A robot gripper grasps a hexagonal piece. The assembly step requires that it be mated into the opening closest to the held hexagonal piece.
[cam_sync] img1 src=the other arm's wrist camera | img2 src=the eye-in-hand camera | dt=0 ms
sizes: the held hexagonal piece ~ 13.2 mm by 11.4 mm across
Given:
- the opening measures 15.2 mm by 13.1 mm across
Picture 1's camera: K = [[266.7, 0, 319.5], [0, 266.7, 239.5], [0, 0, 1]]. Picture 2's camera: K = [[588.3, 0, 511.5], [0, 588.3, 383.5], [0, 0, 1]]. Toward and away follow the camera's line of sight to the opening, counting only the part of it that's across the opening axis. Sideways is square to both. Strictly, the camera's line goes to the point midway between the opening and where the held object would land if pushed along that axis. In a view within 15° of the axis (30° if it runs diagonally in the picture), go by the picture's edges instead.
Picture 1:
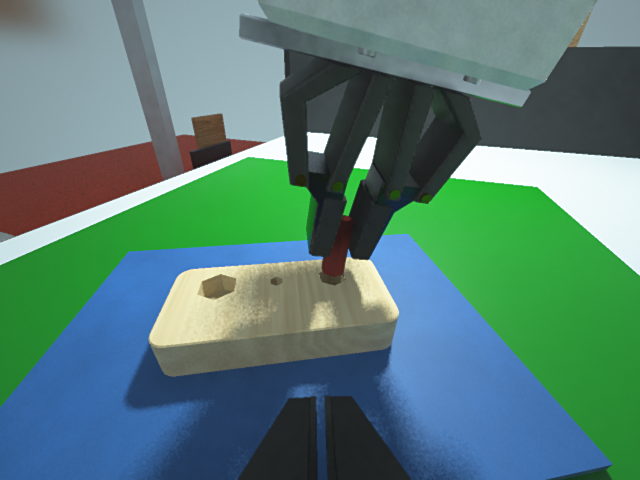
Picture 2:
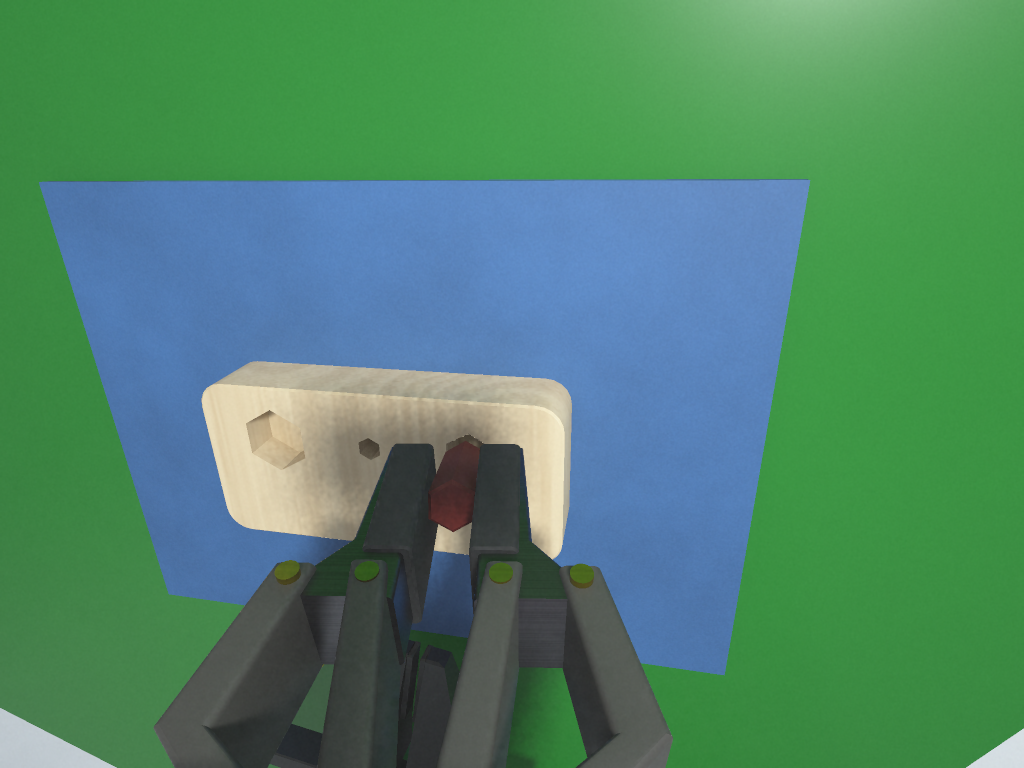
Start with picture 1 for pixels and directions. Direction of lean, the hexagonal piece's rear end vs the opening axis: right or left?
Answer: right
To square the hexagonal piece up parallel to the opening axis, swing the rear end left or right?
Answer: left
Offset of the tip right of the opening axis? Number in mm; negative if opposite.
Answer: -0.2
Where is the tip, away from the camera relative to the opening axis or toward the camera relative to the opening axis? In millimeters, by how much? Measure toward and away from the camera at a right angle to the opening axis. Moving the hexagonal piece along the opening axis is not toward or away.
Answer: away, 0.1 mm
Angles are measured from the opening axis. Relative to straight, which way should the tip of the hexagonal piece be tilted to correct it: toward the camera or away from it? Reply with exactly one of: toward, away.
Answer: away
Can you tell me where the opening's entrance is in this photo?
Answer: [332, 276]
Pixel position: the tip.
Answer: [331, 272]
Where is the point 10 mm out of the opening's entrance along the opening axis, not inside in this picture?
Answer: [332, 262]
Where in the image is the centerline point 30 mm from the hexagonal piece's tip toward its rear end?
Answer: [341, 220]
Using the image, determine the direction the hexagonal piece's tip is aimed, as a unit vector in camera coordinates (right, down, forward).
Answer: [-0.15, 0.94, 0.30]
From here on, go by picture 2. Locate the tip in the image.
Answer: [466, 462]
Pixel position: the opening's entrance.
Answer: [469, 457]
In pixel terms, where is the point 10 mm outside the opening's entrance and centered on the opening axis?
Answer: [459, 475]
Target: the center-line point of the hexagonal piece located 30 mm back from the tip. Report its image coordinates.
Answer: [453, 503]
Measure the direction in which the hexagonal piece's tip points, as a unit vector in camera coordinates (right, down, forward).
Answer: [0.02, -0.19, 0.98]
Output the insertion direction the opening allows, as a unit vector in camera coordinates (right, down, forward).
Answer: [0.19, -0.39, 0.90]
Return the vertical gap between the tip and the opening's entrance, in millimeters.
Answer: 2.8 mm
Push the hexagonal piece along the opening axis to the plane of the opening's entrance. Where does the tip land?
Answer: [468, 457]
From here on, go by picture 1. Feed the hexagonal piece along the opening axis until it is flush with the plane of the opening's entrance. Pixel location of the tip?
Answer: [331, 276]
